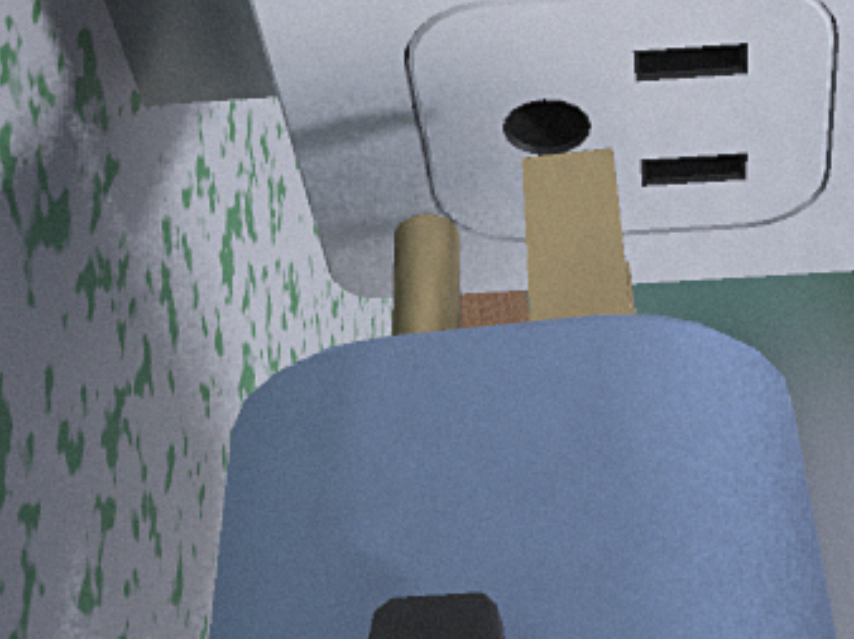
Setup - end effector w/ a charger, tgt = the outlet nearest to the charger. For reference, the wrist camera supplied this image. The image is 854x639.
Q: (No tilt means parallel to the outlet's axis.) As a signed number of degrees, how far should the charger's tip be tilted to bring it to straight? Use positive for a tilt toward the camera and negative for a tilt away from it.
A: +3°
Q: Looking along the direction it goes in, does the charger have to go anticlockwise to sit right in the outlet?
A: No
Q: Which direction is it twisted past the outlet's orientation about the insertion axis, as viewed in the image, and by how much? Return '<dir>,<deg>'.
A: counterclockwise,2
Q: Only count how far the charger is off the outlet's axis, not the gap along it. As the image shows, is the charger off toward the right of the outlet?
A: No
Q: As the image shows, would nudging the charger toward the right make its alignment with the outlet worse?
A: No
